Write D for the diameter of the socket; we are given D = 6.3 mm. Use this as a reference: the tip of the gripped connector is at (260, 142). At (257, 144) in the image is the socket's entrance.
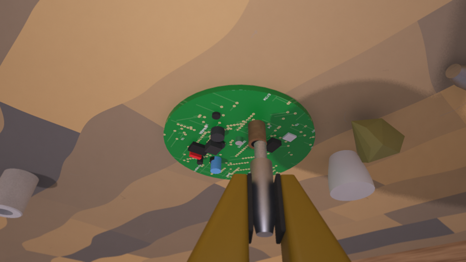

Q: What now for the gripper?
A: Move the gripped connector 0.1 cm left and 1.0 cm to the far side. Then guide it straight in.
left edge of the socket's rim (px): (251, 144)
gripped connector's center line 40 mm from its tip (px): (264, 230)
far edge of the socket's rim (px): (257, 147)
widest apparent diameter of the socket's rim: 13 px
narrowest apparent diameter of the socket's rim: 7 px
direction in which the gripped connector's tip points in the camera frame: [0.02, -0.79, 0.61]
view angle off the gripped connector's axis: 54°
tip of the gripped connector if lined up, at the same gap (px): (258, 154)
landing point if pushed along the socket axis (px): (259, 131)
